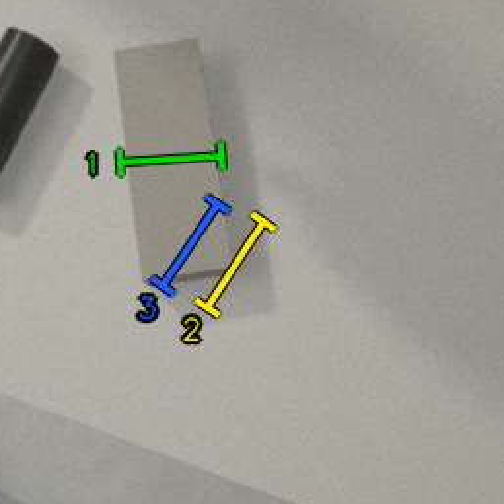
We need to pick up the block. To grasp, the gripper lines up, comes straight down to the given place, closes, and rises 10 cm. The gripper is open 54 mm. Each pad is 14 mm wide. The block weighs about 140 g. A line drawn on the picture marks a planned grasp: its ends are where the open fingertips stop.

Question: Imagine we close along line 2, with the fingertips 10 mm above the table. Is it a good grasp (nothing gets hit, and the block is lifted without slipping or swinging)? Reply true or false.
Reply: false
